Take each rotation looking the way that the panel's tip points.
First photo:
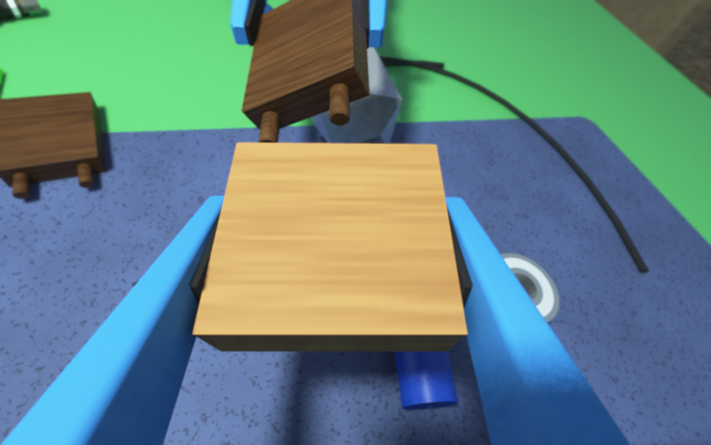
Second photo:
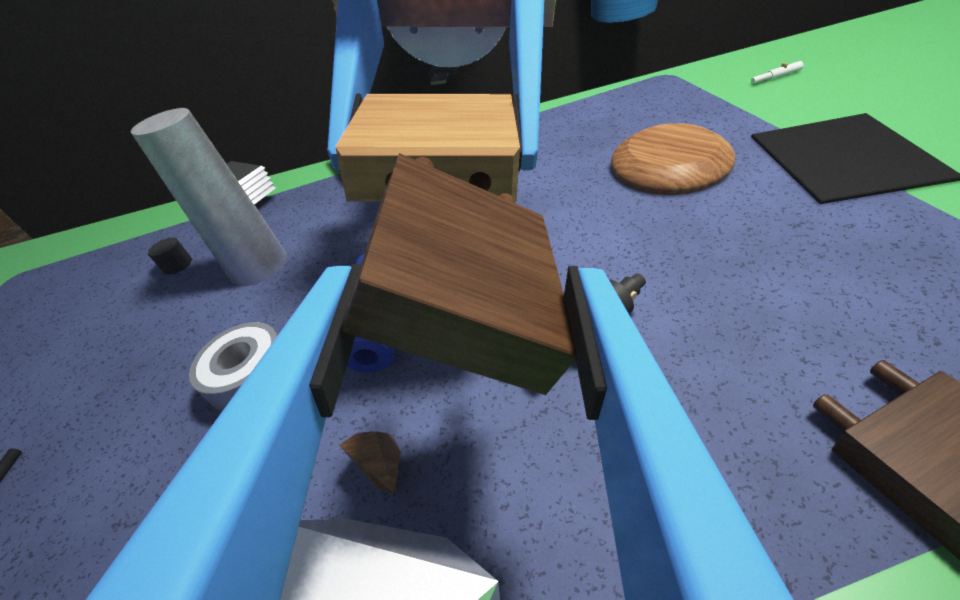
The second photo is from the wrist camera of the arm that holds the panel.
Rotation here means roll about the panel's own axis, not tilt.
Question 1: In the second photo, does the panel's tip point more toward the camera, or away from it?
Away
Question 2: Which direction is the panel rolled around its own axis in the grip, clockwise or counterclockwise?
Clockwise
